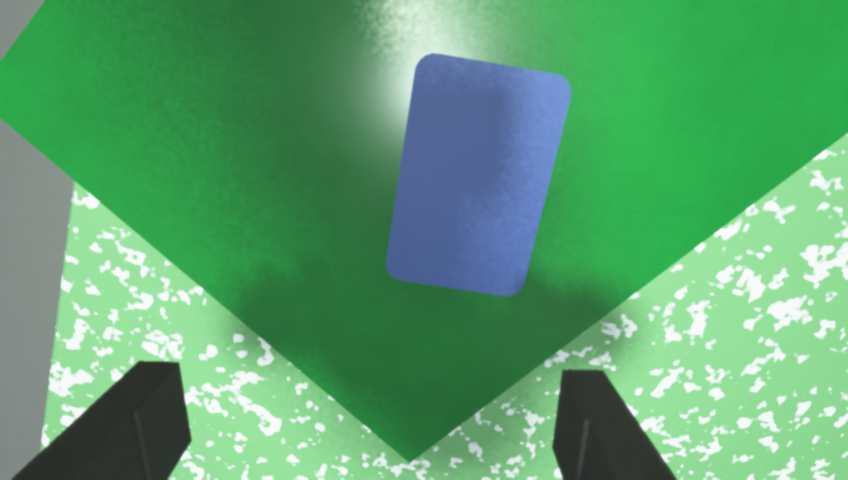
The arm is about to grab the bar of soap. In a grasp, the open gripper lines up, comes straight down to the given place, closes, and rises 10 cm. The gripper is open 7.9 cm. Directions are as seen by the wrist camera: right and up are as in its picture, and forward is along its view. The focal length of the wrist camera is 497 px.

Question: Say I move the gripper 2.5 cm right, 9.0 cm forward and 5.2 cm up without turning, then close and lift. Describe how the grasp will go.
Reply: It's held firmly, and lifts cleanly.
